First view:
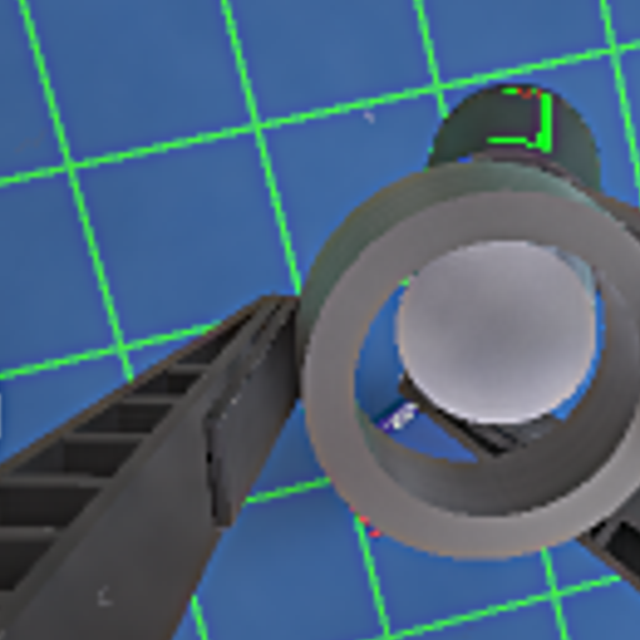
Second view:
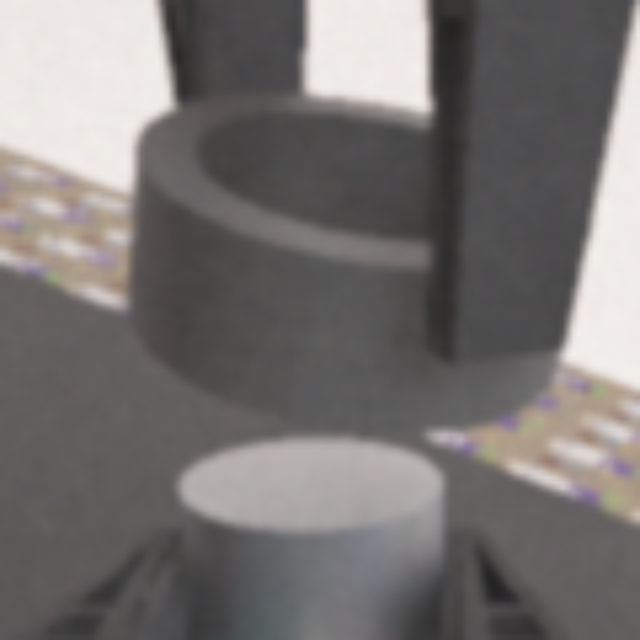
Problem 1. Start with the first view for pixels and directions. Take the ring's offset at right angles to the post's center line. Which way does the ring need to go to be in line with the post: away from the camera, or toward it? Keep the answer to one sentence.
It needs to go away from the camera.

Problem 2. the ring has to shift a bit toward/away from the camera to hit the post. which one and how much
away, 4.9 mm

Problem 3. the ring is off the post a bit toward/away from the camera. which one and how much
toward, 4.9 mm

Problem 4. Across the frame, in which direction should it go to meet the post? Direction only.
right

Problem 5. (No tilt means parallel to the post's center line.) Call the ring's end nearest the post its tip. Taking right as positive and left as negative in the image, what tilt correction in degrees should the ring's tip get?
14°

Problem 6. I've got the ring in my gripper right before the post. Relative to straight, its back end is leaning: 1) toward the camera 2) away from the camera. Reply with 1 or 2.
1

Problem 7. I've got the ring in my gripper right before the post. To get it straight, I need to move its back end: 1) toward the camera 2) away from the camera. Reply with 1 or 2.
2

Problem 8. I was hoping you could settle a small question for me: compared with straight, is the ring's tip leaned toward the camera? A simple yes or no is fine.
No
